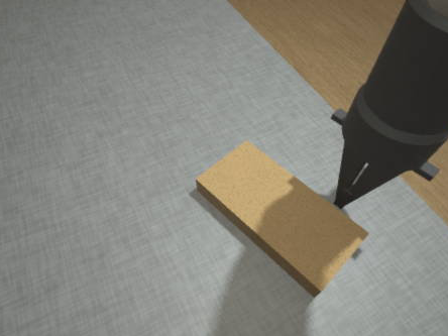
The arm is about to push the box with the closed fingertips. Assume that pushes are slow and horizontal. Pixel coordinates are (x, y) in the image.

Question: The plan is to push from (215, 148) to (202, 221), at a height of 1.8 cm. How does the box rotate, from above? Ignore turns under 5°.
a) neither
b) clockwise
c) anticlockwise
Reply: c
